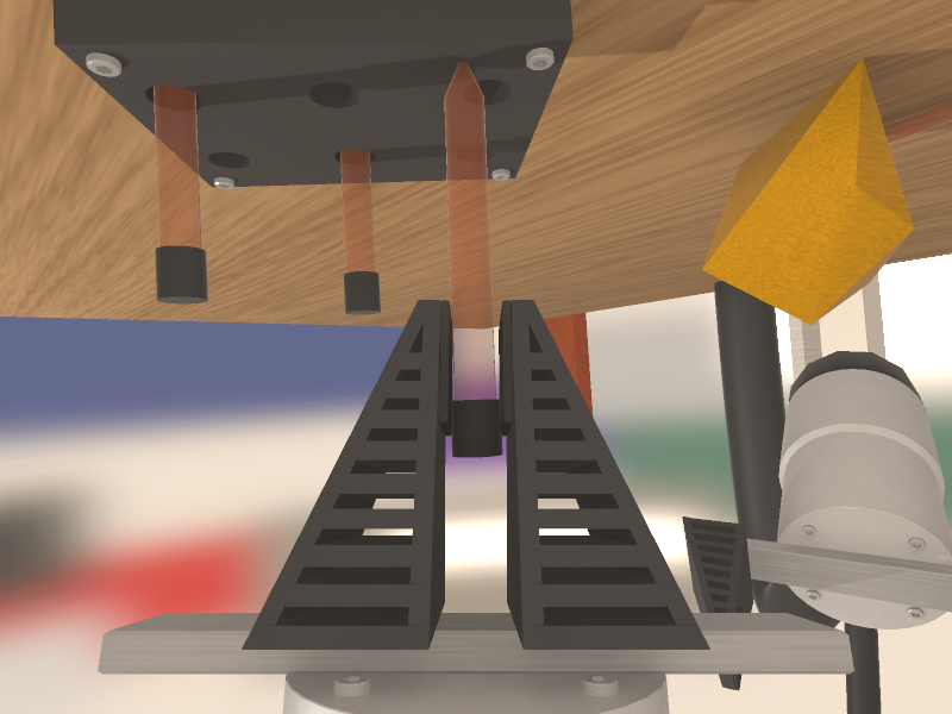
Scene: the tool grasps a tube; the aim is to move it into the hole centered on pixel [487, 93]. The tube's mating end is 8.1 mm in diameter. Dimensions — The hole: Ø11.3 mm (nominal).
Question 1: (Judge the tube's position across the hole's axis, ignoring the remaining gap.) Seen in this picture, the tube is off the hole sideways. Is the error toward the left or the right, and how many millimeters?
Toward the left, 5.0 mm
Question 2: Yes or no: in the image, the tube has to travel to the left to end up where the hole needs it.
No
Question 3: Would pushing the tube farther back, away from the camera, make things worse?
No
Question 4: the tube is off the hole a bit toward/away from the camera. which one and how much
toward, 12.6 mm
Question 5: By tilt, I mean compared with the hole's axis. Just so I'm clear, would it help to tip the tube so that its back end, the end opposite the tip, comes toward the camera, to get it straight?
No
